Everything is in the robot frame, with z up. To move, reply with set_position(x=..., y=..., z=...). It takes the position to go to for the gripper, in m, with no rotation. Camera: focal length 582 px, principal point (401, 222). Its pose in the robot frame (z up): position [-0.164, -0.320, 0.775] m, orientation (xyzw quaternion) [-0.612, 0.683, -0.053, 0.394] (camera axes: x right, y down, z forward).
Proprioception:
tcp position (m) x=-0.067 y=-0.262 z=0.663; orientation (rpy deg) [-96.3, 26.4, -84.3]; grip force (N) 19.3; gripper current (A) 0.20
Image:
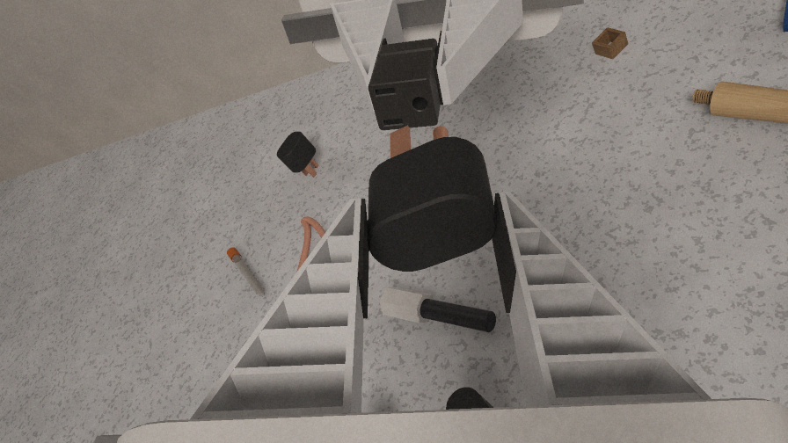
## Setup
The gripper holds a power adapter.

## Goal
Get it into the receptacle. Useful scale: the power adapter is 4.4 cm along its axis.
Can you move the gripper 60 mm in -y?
set_position(x=-0.067, y=-0.322, z=0.663)
